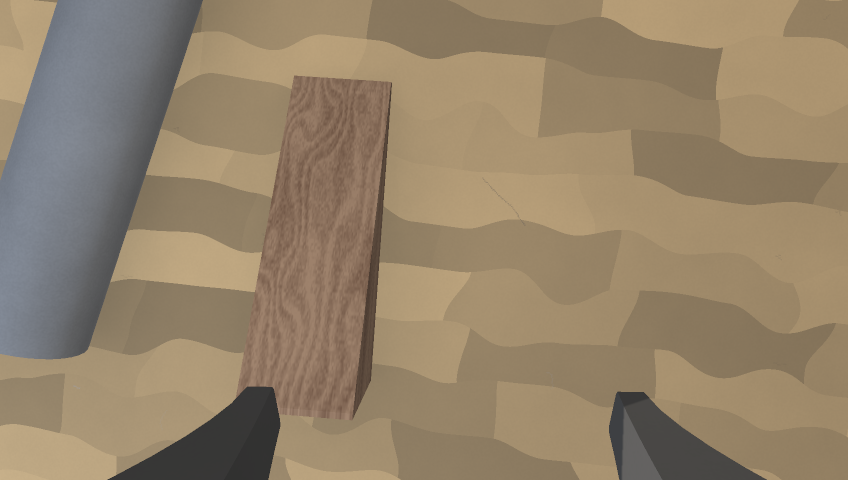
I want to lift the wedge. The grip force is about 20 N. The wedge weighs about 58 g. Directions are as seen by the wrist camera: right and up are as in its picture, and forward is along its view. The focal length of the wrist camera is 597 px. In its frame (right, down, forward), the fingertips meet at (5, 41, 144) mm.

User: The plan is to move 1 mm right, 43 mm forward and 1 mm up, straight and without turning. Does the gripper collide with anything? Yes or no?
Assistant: Yes
